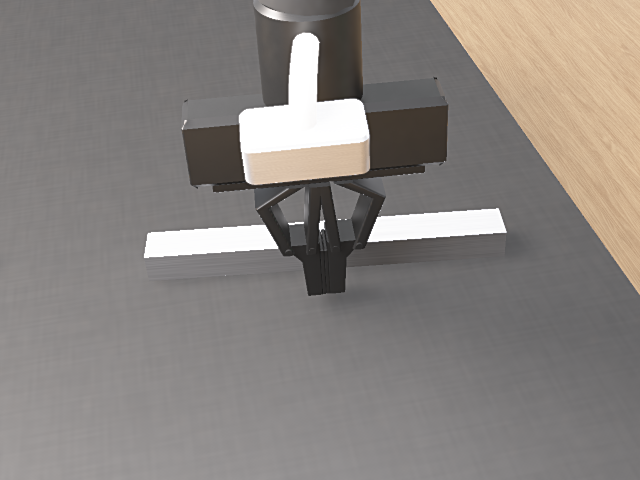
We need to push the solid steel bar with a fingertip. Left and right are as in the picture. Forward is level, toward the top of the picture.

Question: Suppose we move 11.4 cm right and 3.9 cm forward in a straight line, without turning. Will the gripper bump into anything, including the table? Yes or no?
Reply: Yes
